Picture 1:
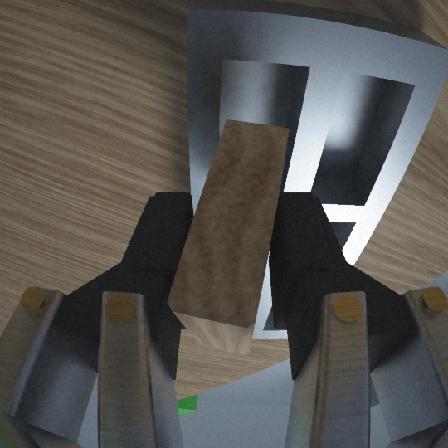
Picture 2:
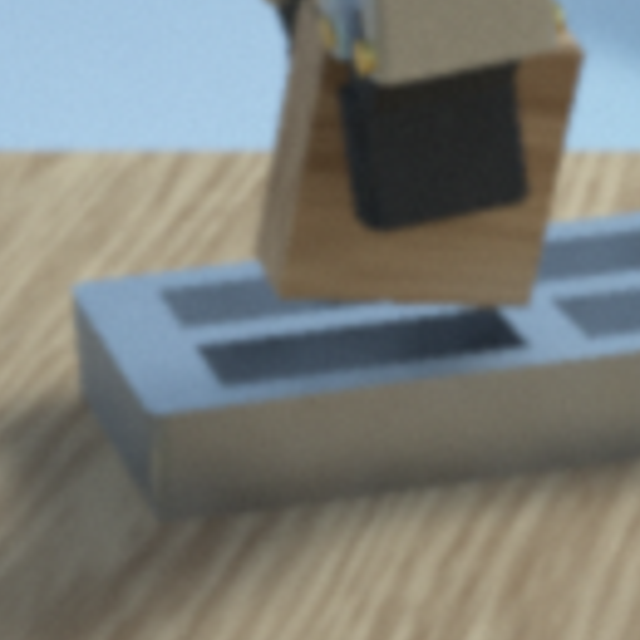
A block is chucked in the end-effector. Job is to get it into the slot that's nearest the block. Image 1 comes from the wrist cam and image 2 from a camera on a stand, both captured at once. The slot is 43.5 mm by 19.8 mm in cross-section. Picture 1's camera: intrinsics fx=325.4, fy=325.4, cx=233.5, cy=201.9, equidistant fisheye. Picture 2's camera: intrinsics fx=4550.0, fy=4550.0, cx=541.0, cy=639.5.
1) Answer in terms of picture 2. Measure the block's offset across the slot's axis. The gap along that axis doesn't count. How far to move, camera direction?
0.8 mm toward the camera.

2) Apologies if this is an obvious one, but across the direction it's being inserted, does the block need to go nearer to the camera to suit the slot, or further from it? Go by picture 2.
nearer

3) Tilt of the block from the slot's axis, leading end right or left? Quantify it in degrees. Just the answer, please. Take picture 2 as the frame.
left, 14°

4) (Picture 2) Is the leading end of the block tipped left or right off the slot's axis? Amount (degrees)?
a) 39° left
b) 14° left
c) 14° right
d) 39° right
b

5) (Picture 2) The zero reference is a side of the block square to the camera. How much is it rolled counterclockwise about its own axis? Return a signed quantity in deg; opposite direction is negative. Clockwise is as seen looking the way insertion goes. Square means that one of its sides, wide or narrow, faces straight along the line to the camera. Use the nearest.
22

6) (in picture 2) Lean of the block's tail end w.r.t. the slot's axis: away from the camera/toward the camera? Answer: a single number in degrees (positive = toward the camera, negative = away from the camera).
9

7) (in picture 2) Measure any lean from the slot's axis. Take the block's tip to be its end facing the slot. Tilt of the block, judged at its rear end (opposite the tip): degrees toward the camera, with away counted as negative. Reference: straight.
9°

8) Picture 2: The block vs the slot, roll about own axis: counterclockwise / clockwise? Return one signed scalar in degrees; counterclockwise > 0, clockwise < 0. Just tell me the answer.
4

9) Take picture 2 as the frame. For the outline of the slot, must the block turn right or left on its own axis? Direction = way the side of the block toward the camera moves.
left

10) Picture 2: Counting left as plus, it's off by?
-4.5 mm

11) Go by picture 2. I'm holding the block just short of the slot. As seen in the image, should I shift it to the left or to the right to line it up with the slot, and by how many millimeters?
To the left, 4.5 mm

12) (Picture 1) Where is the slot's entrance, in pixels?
[256, 141]

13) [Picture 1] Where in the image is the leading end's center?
[255, 175]

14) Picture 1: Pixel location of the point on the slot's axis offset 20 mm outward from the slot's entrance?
[261, 196]

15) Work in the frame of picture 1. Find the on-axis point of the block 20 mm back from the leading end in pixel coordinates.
[239, 247]

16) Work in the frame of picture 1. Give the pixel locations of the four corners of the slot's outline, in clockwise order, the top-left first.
[221, 59], [310, 66], [281, 202], [216, 199]

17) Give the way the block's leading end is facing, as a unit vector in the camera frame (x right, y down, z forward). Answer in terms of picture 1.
[0.21, -0.82, 0.53]

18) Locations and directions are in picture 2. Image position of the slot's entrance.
[361, 346]

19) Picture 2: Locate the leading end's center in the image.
[390, 285]

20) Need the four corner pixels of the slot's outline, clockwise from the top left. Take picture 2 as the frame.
[193, 345], [495, 306], [532, 346], [222, 387]

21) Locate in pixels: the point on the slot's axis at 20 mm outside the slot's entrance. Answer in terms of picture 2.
[352, 206]

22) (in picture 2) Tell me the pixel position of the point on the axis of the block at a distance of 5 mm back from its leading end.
[397, 253]

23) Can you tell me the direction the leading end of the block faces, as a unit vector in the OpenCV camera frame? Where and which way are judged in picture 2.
[-0.20, 0.85, 0.49]

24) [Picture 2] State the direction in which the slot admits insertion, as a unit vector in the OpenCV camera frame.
[0.05, 0.93, 0.37]

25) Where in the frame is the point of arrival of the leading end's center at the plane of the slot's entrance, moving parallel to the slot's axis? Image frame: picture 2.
[394, 342]

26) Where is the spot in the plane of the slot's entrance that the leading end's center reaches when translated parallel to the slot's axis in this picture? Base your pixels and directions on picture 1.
[254, 155]
